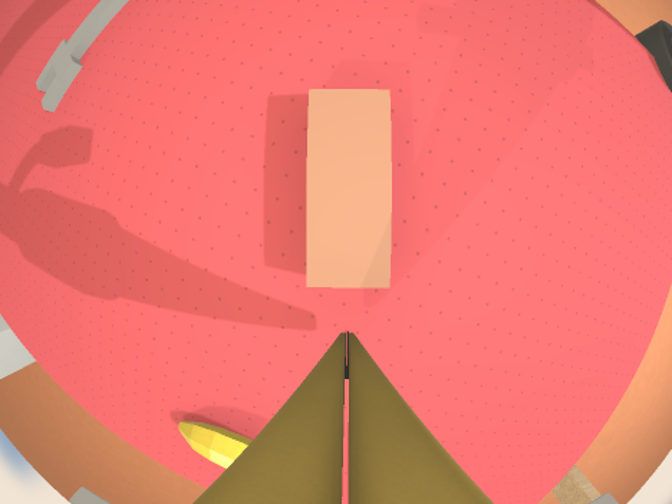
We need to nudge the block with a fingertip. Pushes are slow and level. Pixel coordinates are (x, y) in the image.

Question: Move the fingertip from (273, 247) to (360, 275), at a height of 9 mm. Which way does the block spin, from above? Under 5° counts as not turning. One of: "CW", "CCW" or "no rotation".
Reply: CCW

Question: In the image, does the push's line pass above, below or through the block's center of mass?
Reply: Below it

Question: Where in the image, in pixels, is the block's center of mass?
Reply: (349, 187)
